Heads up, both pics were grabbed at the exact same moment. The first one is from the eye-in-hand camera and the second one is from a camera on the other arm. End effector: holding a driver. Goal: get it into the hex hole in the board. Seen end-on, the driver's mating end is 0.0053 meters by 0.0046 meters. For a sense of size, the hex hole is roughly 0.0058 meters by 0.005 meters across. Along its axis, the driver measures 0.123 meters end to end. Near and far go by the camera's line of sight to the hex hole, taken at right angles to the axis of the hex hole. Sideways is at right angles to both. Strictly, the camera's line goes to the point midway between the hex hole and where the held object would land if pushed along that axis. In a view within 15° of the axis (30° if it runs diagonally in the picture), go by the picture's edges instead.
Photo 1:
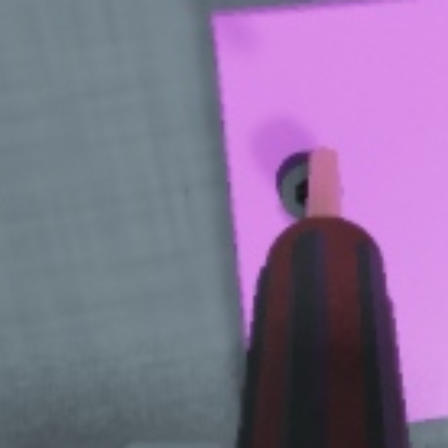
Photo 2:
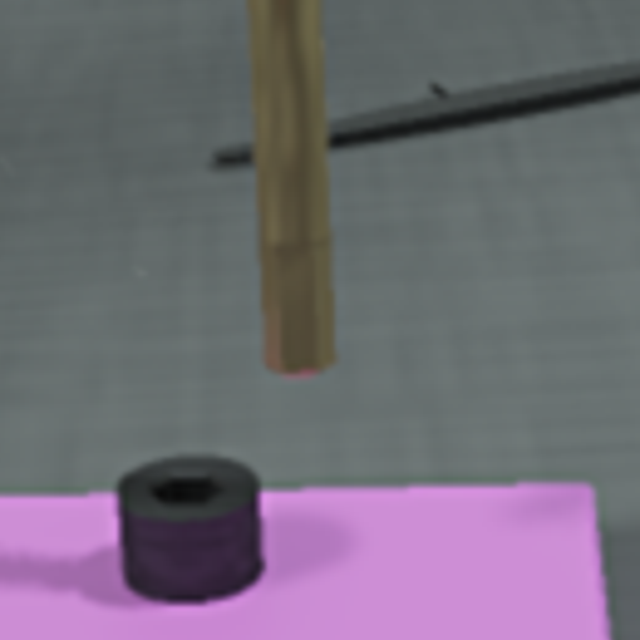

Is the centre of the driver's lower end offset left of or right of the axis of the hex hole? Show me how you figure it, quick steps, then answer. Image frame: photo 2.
Tip at (300, 368), hex hole at (187, 487)
Gap along the axis ≈ 10.4 mm
Pushed straight in, it lands at (306, 493)
Its miss has a component of 118.6 px right
Scale that way ≈ 13.14 px/mm
Offset = 118.6 / 13.14 = 9.0 mm
Answer: Right
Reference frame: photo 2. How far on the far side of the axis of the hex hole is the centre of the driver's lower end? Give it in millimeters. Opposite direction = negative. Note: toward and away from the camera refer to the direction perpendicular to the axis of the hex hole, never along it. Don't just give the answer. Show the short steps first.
Photo 2: tip at (300, 368), hex hole at (187, 487)
Photo 1: tip at (324, 160), hex hole at (311, 192)
Let g be the gap along the axis, d the offset away from photo 2's camera, and s the offset to the right in photo 2
s ≈ 9.0 mm
In photo 2 it looks 8.1 mm out along the axis: 0.89 g + 0.45 d - 0.01 s = 8.1
In photo 1 it looks 4.3 mm across the axis (right is positive): -0.97 d + 0.22 s = 4.3
Solving: g = 10.4 mm, d = -2.4 mm
Answer: -2.4
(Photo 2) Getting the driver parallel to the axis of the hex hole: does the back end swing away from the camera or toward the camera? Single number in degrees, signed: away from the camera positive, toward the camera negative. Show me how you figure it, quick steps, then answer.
Tip at (300, 368)
20 mm back along its center line: (288, 98)
If it were straight, that would be at (288, 108)
The difference has a component of 13.6 px away from the camera
At about 4.56 px/mm, that's 13.6 / 4.56 = 3.0 mm
Its back end leans asin(3.0 / 20) = 9° that way, so its tip points toward the camera
Answer: -9
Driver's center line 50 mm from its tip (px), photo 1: (324, 279)
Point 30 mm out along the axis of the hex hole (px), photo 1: (337, 254)
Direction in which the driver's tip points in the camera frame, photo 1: [0.00, -0.41, 0.91]
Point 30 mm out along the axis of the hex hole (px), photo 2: (160, 113)
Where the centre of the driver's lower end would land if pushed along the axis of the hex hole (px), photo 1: (315, 142)
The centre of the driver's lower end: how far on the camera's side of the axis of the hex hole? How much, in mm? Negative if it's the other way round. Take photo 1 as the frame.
+8.2
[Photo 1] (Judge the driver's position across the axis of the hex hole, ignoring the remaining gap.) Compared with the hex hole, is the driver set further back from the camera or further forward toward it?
Further forward
